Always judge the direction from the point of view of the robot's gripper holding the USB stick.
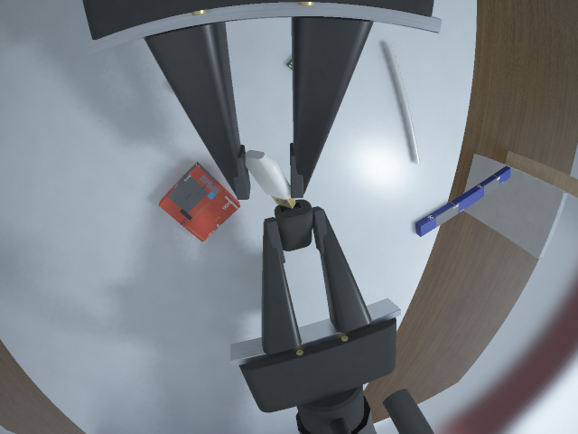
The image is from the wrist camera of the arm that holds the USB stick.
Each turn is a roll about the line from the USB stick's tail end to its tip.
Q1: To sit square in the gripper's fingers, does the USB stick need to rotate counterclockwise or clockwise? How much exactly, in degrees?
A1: counterclockwise, 31°

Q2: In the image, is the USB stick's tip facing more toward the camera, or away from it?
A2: away
